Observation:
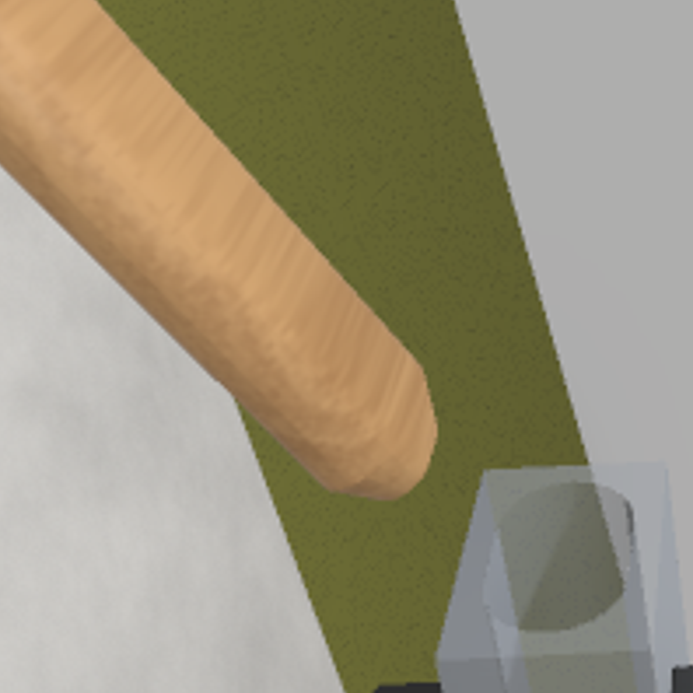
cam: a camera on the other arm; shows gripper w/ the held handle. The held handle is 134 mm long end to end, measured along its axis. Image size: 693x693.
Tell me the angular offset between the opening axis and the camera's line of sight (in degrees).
50 degrees
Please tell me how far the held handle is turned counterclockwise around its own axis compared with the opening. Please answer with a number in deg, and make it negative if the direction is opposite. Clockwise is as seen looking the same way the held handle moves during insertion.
-1
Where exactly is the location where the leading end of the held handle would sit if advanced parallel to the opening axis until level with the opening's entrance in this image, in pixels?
(416, 493)
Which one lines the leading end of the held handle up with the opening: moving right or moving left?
right
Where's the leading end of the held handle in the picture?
(409, 461)
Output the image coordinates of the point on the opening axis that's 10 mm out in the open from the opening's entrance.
(540, 434)
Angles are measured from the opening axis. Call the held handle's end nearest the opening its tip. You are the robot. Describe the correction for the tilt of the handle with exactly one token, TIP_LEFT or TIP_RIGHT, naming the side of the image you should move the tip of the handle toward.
TIP_LEFT
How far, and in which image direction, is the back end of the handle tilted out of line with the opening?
26° to the left
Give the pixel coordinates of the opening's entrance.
(560, 552)
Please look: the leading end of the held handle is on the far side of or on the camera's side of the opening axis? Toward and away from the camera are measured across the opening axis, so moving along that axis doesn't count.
far side
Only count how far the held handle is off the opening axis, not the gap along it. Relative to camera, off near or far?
Far
